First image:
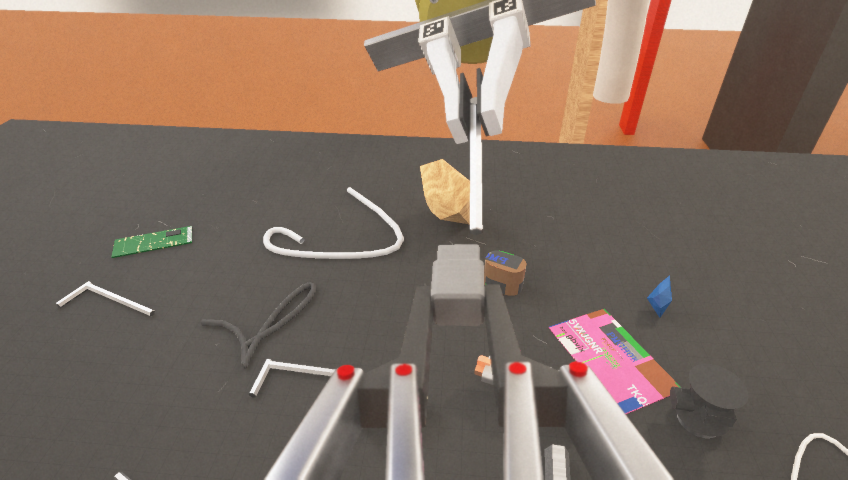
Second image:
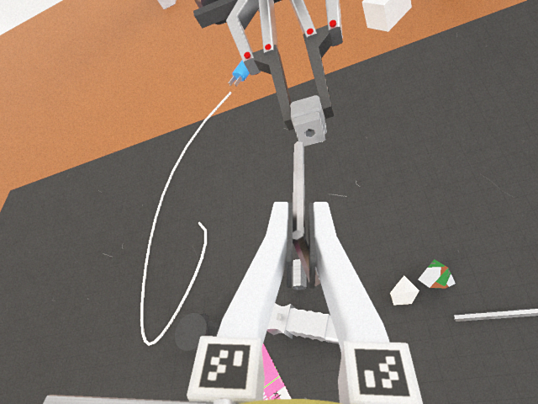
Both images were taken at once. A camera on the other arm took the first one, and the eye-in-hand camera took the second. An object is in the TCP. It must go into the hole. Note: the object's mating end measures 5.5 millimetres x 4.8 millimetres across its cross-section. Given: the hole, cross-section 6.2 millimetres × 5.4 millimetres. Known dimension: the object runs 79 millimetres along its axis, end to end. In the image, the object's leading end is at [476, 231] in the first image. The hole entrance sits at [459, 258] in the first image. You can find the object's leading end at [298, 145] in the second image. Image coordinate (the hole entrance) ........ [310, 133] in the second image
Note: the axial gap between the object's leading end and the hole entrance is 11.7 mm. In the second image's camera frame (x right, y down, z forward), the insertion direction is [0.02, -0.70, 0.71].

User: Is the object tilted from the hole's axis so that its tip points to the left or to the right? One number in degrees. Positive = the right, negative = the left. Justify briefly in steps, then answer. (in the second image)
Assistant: Tip at [298, 145]
50 mm back along its center line: [298, 199]
If it were straight, that would be at [303, 208]
The difference has a component of 3.1 px to the left
At about 2.17 px/mm, that's 3.1 / 2.17 = 1.4 mm
Its back end leans asin(1.4 / 50) = 2° that way, so its tip points to the right
Answer: 2
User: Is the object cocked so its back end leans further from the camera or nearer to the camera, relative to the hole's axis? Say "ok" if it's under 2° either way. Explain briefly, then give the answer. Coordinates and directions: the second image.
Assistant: If it were straight, the object would be seen about 36° from end-on
It's seen about 30° from end-on
Its back end leans 36 - 30 = 6° nearer to the camera, so its tip points further from the camera
Answer: Nearer
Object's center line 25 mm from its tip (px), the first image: [476, 184]
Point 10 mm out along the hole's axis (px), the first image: [459, 238]
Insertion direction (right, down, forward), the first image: [-0.06, 0.74, -0.67]
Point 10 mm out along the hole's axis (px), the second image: [311, 143]
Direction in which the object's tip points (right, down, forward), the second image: [0.06, -0.62, 0.78]
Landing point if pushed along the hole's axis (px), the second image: [298, 133]
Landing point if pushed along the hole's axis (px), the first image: [476, 254]
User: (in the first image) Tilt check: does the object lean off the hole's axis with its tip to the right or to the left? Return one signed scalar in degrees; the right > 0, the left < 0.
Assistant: 0
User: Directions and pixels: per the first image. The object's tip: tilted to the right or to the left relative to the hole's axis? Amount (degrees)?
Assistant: 0°
